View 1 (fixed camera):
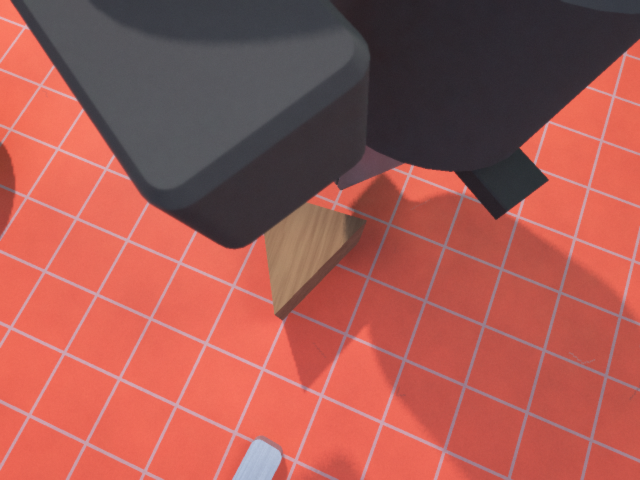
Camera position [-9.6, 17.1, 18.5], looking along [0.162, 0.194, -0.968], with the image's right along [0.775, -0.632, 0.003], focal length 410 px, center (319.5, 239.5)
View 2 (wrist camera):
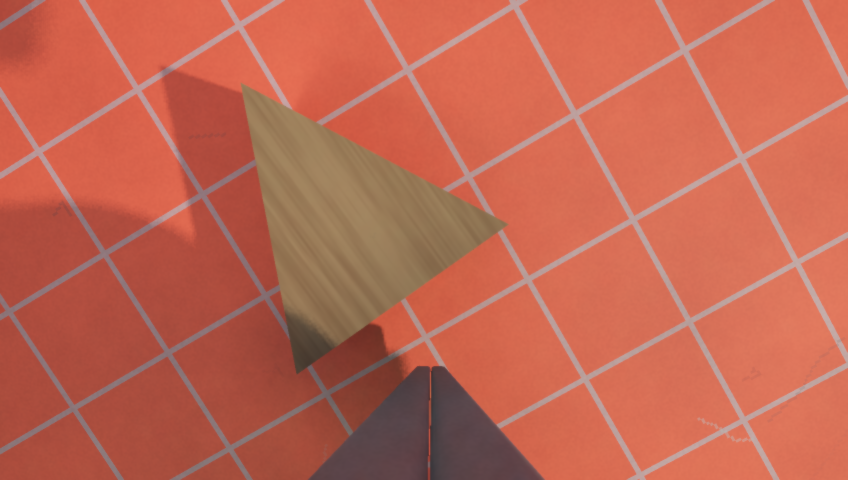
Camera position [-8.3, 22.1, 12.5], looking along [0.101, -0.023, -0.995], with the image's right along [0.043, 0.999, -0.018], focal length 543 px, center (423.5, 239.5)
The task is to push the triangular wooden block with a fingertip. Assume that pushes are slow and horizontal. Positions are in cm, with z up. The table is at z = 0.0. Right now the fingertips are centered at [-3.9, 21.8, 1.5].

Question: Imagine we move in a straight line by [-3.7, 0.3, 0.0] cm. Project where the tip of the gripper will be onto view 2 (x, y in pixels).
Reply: [438, 222]

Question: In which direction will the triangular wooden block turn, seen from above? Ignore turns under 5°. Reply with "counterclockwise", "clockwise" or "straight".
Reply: counterclockwise
